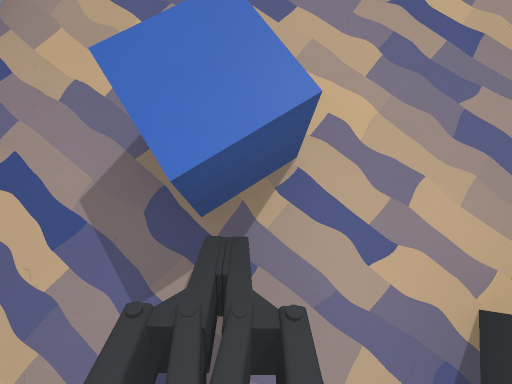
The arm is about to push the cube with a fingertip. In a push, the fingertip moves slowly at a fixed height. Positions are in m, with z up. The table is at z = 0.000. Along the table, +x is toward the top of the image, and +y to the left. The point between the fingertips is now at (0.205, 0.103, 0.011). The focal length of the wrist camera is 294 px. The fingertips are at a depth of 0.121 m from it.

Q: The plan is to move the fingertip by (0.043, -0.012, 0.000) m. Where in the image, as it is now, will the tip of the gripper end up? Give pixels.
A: (256, 159)

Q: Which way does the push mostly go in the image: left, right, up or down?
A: up

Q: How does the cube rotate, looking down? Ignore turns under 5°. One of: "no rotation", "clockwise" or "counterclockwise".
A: counterclockwise
